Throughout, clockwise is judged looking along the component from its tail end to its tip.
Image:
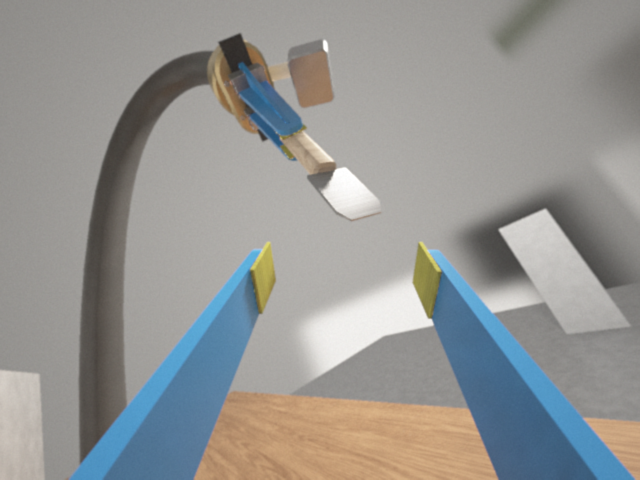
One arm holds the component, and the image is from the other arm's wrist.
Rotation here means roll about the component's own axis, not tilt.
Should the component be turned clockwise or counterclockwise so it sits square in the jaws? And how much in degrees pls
clockwise, 19 degrees
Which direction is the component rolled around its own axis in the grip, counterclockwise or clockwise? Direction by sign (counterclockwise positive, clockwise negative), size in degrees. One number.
19
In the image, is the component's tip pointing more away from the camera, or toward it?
toward
